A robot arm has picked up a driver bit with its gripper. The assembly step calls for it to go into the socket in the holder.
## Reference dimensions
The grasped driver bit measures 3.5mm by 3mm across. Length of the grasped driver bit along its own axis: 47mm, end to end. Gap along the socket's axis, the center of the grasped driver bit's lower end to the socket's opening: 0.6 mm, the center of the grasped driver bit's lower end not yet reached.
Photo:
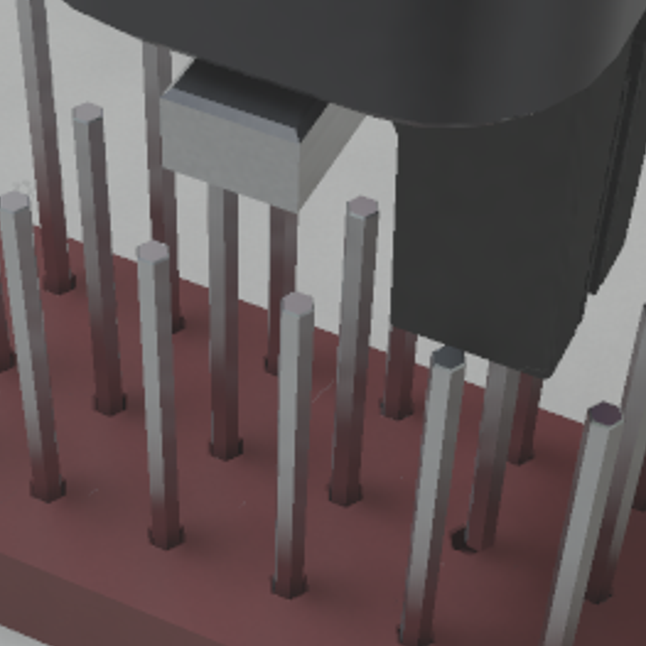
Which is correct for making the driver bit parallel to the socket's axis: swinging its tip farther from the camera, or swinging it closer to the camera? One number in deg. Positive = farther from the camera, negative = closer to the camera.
+1
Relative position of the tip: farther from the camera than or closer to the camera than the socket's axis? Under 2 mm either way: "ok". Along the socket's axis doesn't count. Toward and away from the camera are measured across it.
ok
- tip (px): (479, 540)
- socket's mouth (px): (467, 539)
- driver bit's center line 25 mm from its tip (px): (501, 385)
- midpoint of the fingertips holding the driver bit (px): (509, 280)
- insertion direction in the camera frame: [-0.01, 0.60, 0.80]
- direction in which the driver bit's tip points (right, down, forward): [-0.01, 0.61, 0.79]
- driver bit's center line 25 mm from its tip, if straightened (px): (503, 388)
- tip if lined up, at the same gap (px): (467, 535)
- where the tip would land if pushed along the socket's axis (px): (478, 544)
